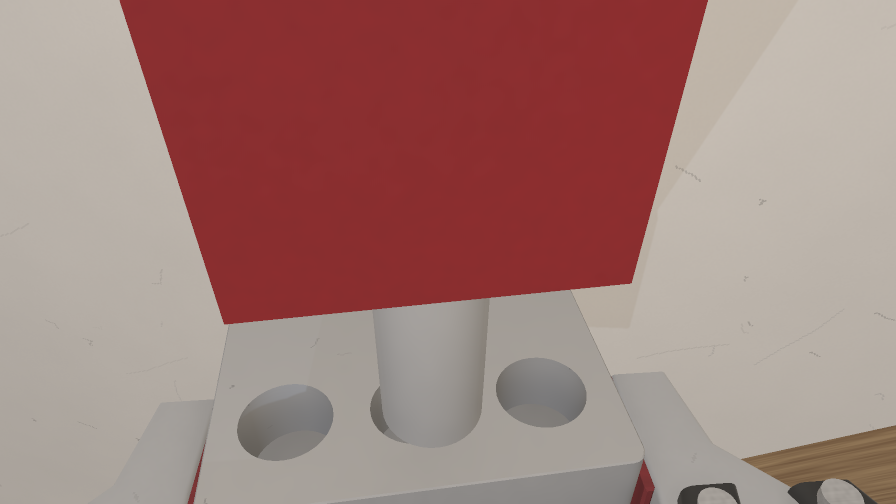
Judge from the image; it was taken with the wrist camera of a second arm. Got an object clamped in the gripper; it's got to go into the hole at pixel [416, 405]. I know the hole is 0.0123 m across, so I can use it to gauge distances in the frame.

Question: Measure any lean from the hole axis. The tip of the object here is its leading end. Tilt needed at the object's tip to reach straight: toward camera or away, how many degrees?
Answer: Toward, 4°

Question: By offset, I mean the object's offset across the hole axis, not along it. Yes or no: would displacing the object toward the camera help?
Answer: No

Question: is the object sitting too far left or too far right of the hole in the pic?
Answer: too far right
